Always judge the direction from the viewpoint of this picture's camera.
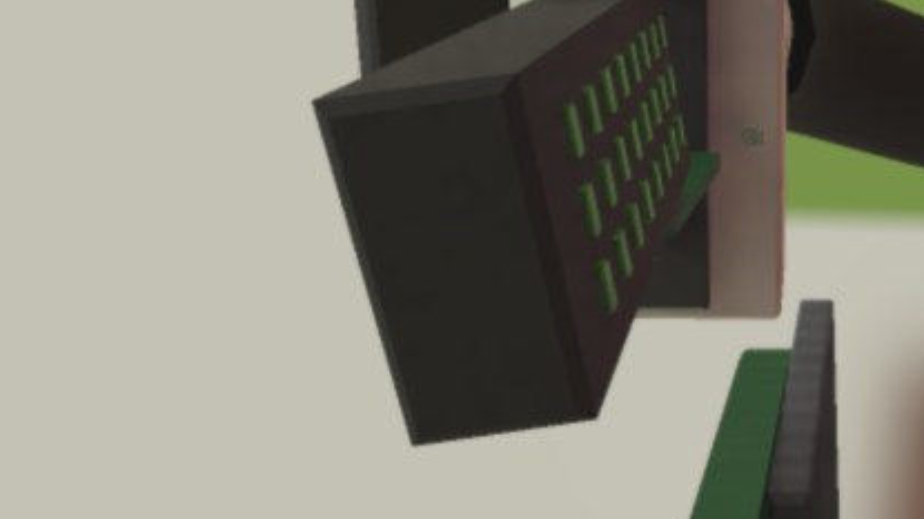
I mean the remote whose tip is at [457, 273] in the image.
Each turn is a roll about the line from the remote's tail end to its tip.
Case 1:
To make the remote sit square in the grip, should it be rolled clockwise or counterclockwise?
clockwise
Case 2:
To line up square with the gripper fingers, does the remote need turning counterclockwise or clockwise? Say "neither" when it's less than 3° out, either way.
clockwise
